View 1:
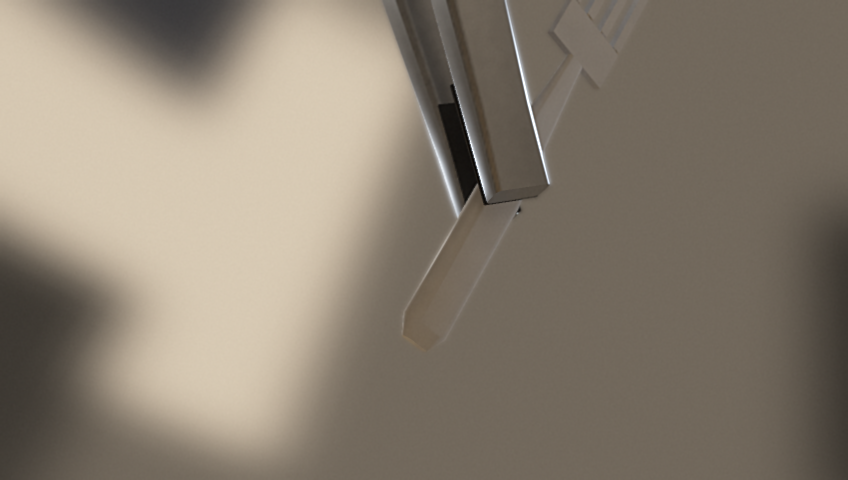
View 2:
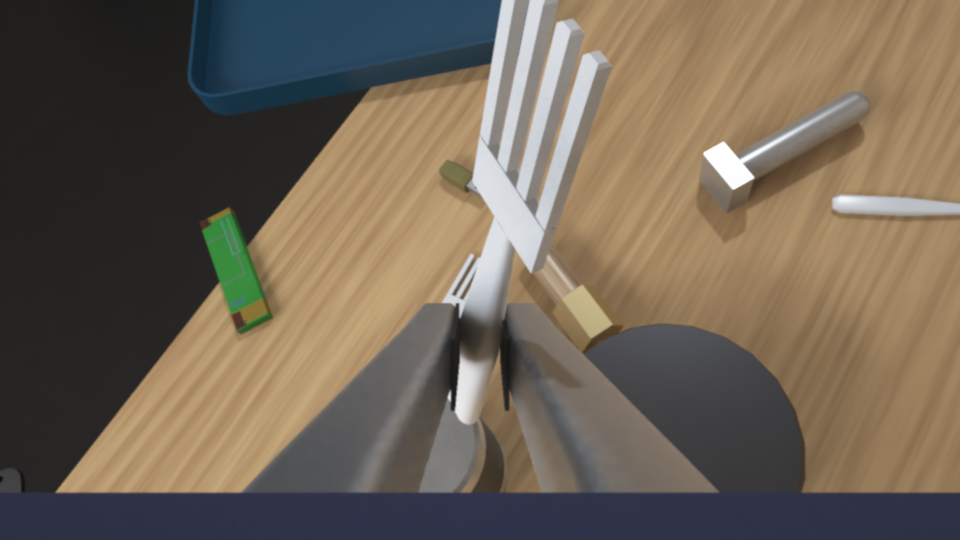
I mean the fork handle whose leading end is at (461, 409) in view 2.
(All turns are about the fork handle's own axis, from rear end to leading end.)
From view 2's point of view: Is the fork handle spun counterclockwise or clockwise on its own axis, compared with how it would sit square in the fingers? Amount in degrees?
27.6° counterclockwise
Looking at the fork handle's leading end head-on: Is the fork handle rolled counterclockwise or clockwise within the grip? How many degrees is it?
27.6° clockwise
